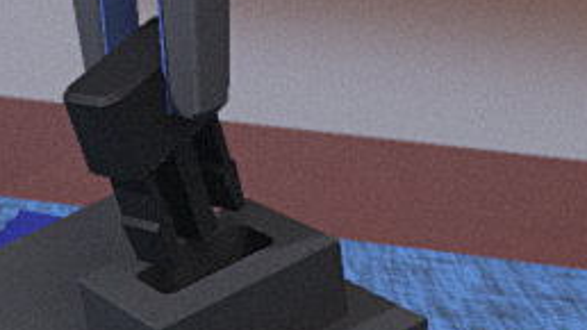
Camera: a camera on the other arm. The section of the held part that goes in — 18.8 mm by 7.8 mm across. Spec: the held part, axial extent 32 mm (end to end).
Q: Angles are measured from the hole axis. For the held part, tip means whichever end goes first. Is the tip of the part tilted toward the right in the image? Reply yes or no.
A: yes
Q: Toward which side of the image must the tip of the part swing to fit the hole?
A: Left
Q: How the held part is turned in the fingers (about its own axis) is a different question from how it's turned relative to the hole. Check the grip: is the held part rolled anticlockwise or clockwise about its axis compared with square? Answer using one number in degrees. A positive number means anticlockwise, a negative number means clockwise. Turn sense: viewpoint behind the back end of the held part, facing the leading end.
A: 7
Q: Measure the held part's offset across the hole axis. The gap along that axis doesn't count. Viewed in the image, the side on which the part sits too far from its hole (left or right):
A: Left
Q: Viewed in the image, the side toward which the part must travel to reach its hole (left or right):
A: Right
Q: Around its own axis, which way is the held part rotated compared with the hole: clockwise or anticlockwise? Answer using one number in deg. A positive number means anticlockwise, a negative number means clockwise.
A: 14
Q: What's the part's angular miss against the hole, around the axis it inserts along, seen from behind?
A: 14 degrees counterclockwise
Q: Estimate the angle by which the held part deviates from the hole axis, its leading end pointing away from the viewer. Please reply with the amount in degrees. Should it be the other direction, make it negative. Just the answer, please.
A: 4
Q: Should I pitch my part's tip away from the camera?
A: No.
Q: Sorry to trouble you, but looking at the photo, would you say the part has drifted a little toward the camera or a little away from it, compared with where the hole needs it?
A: away
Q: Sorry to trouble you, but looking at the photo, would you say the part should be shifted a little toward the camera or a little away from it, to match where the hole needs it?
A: toward
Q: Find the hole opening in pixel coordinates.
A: (204, 258)
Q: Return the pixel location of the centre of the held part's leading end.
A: (191, 232)
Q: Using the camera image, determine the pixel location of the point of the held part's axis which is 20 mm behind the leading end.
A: (155, 123)
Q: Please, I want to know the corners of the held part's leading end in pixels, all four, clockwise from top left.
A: (137, 260), (206, 196), (246, 205), (176, 270)
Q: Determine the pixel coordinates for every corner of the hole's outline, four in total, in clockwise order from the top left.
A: (130, 275), (240, 222), (279, 241), (166, 297)
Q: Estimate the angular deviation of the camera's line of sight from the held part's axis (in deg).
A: 57
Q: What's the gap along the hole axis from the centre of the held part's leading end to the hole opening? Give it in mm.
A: 1.4 mm
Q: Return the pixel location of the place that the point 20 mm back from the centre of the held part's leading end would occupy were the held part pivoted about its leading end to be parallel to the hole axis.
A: (171, 114)
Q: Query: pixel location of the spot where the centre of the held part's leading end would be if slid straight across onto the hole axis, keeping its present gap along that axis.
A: (203, 250)
